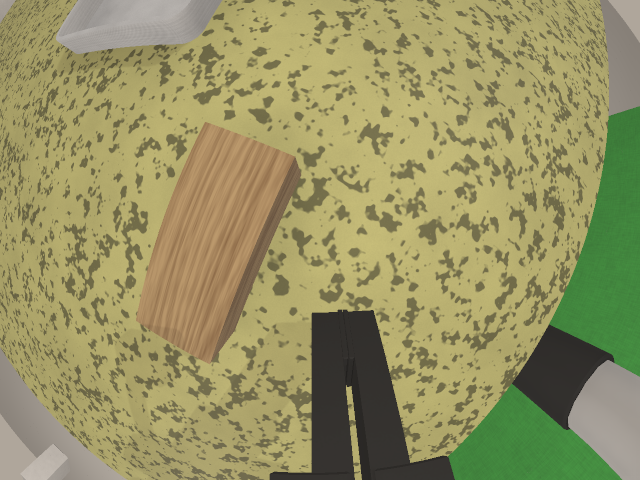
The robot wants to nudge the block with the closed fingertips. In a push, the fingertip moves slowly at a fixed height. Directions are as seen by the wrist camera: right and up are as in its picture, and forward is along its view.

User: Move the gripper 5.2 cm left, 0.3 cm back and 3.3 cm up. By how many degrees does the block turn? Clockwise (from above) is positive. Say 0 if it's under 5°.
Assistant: 0

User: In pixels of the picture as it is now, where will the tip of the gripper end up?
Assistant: [227, 253]

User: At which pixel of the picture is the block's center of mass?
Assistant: [217, 243]

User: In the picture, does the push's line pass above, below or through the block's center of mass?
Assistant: Through it

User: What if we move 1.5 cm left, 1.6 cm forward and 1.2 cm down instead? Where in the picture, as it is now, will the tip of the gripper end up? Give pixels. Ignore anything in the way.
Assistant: [310, 336]
